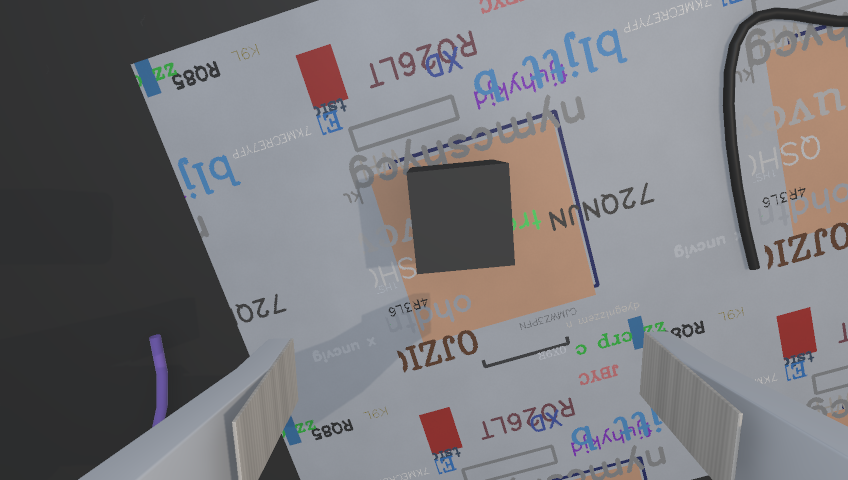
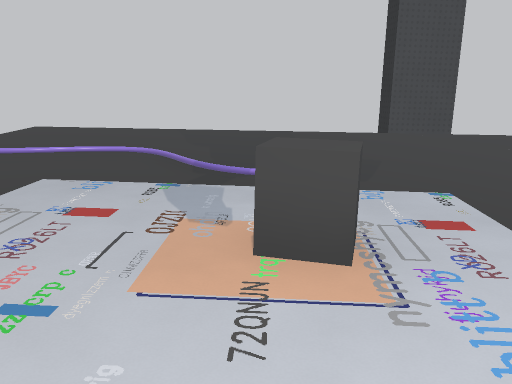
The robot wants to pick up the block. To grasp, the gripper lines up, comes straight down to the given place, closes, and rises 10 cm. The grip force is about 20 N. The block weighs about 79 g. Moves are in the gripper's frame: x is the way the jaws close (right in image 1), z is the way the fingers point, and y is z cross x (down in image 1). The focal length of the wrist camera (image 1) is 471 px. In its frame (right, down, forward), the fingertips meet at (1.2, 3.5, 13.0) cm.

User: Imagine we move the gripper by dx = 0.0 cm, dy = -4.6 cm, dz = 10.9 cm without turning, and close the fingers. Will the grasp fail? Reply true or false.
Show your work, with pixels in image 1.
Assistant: Open fingertips: (350, 175) and (547, 171)
Their height above the table: 1.3 cm
Way in: clear.
The fingers overlap it by 3.6 cm from their tips.
Width at the pads: 4.2 cm
Once gripped, the pads press on it head-on.
Weight: about 79 g
Center of mass: (458, 211), 1.8 cm horizontally from the middle of where it's gripped
The pads can hold that.
Answer: false

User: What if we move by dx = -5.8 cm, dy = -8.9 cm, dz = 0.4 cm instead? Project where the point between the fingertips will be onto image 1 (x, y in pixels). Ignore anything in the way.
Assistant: (230, 29)

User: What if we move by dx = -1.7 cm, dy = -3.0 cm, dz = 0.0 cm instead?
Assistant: (403, 261)

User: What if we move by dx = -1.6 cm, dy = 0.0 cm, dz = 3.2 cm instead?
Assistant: (412, 324)
